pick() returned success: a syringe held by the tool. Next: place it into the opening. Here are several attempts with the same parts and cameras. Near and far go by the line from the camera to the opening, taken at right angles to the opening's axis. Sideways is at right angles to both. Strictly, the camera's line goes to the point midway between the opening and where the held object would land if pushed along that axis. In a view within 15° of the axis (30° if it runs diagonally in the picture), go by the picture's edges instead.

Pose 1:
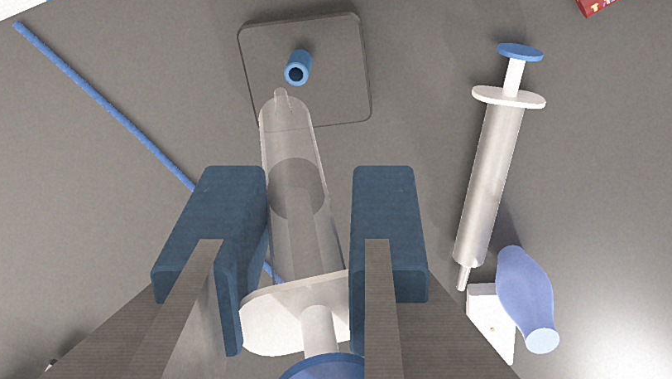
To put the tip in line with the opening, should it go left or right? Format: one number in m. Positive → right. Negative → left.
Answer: 0.002
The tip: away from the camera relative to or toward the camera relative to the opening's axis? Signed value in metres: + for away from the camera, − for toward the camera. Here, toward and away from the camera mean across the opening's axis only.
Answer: -0.002
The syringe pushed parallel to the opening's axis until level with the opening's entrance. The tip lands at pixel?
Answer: (290, 65)

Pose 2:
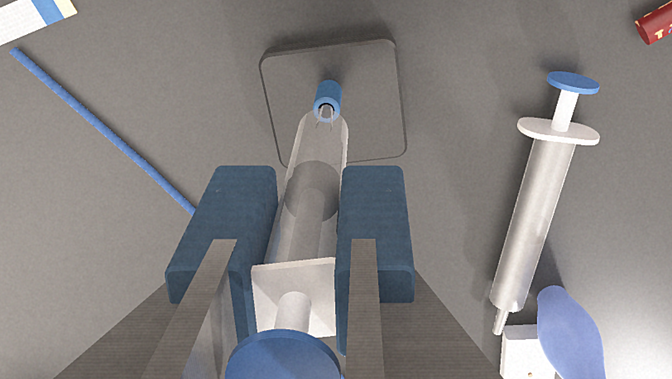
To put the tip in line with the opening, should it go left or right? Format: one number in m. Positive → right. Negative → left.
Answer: 0.000
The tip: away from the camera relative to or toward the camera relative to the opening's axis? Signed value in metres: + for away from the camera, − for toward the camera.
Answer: 0.000
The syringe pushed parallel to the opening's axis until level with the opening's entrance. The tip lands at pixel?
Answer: (326, 110)

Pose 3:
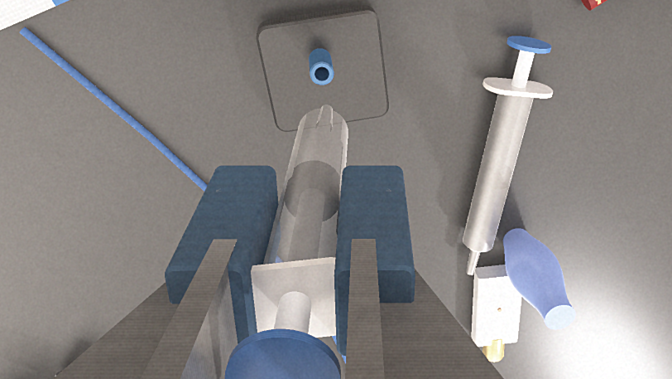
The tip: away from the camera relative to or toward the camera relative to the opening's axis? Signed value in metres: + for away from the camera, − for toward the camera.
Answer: 0.001
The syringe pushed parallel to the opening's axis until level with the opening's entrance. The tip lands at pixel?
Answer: (322, 77)

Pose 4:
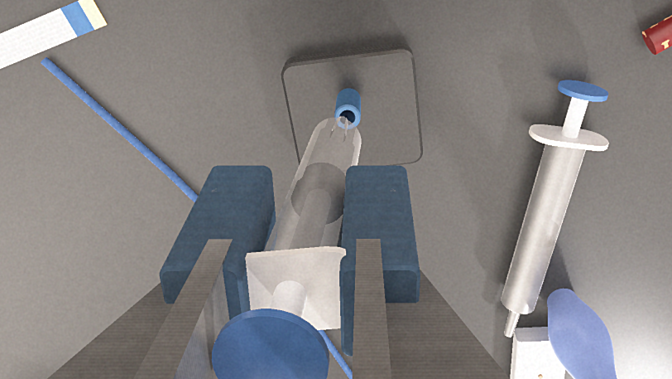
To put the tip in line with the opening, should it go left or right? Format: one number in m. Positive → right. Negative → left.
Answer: 0.001
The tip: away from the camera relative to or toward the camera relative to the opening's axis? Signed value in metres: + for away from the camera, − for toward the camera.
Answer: -0.001
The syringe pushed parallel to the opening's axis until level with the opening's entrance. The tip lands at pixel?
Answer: (342, 114)

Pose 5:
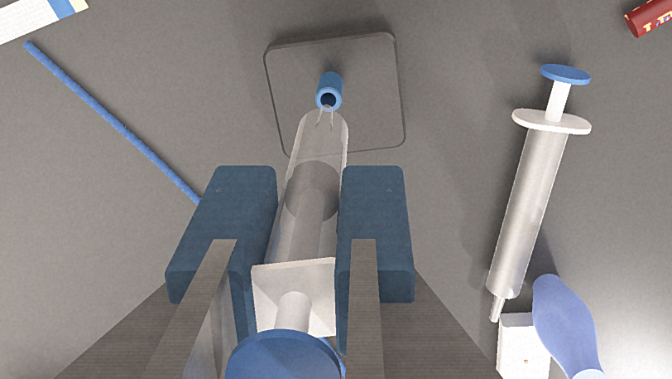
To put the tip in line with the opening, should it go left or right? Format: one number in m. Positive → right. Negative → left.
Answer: 0.000
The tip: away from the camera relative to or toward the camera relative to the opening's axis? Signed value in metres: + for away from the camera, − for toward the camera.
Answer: 0.000
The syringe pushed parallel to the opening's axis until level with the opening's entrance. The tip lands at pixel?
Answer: (328, 100)

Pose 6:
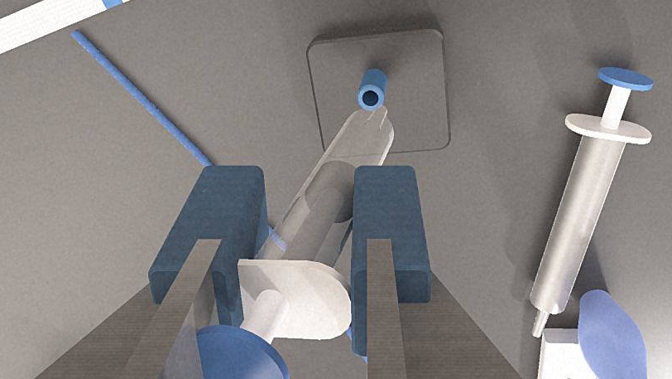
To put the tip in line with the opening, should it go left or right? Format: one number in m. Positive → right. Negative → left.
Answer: -0.004
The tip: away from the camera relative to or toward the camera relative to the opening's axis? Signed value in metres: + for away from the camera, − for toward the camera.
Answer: 0.002
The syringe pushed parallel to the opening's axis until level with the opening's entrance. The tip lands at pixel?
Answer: (382, 106)

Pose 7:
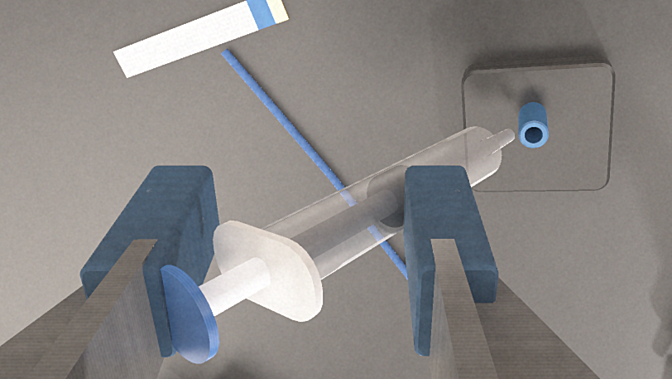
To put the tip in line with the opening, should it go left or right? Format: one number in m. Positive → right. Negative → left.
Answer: 0.006
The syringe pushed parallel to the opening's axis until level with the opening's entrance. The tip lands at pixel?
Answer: (509, 133)

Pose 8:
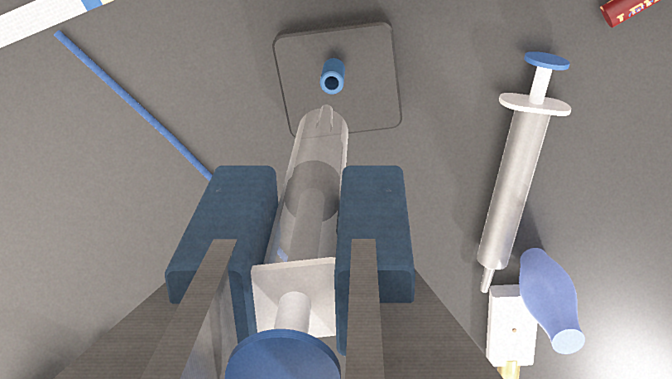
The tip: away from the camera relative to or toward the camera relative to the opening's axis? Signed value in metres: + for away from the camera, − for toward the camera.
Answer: -0.002
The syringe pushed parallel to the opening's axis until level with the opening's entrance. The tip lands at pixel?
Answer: (331, 77)
